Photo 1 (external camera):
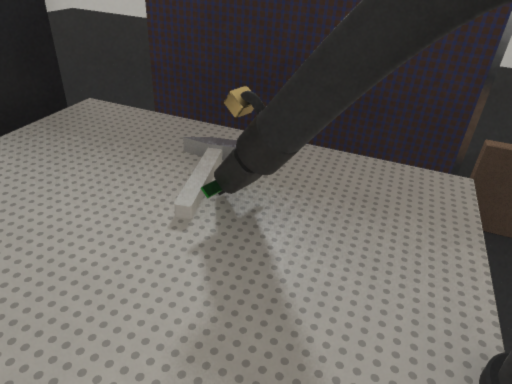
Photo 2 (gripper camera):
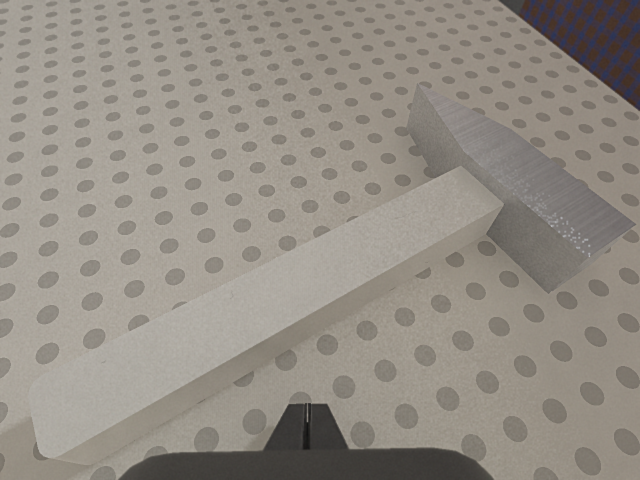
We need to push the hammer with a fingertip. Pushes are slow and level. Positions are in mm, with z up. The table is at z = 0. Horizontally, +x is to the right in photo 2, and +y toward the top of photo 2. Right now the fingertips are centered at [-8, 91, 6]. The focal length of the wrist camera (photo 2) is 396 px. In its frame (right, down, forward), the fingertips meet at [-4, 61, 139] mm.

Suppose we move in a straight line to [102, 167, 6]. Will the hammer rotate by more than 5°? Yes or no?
Yes

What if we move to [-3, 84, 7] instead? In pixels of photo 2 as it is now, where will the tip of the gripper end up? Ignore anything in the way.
[322, 436]
